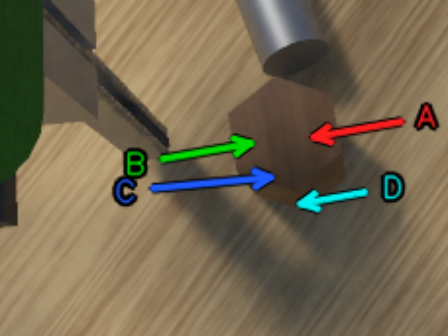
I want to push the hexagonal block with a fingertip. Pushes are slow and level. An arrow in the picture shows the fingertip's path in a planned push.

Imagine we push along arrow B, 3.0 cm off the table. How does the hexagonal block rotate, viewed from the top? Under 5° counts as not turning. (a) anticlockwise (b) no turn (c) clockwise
b
